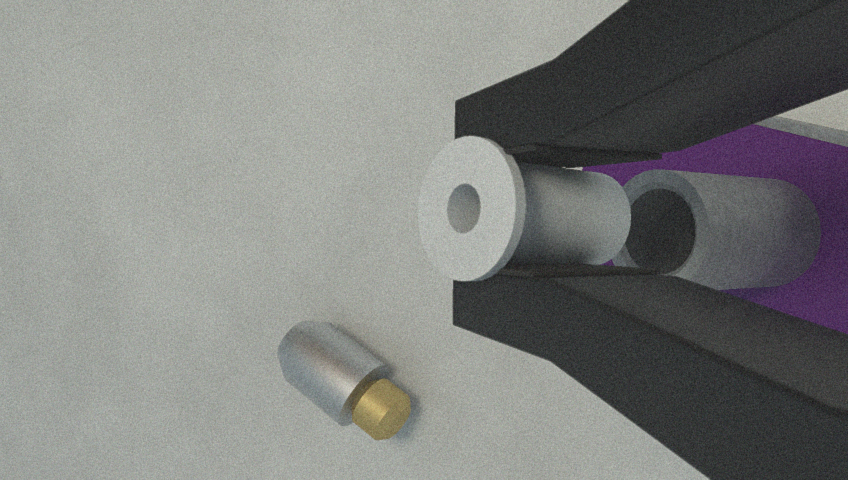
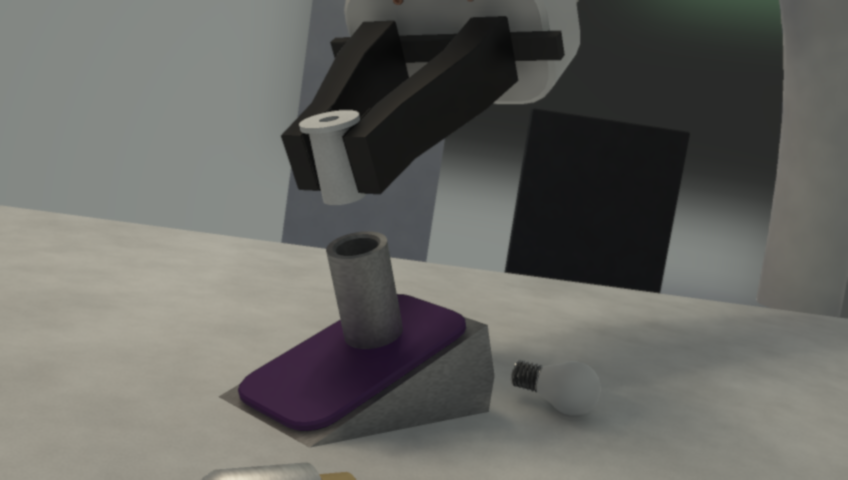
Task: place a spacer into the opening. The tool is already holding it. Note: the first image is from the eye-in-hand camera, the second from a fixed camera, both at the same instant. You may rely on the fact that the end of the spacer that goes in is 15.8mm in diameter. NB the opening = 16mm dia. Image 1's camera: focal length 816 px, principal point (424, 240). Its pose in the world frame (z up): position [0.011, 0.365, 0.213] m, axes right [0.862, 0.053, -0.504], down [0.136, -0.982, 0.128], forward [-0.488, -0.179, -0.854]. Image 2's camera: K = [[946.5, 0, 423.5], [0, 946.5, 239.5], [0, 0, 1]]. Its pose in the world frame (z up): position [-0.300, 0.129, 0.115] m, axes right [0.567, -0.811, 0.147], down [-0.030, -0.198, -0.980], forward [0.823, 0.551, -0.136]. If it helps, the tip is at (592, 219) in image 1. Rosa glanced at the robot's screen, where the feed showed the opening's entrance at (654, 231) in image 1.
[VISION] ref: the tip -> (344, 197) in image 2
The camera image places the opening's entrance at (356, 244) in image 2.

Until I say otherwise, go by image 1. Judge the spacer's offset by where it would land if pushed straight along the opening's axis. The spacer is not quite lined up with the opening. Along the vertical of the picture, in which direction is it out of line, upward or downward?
Upward
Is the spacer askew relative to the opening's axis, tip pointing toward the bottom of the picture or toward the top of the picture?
down
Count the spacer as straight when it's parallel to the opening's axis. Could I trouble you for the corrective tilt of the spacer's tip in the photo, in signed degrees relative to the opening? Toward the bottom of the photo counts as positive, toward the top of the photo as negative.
-2°
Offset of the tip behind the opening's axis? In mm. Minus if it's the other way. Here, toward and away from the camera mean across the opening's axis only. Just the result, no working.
-1
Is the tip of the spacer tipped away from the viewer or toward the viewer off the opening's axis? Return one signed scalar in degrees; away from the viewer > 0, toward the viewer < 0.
2
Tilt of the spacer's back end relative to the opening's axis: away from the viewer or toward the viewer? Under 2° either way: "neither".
toward
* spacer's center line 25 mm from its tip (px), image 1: (485, 210)
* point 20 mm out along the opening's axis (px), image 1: (580, 230)
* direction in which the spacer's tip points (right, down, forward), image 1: [0.77, 0.04, 0.63]
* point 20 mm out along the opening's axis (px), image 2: (346, 195)
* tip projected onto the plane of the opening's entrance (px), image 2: (353, 242)
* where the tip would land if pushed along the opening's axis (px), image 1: (660, 220)
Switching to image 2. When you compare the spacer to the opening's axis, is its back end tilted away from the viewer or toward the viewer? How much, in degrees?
away, 3°
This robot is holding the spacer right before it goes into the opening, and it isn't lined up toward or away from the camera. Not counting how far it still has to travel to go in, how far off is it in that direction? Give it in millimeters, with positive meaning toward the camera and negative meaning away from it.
-2 mm
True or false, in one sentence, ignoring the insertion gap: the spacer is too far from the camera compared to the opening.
True, it is too far from the camera.
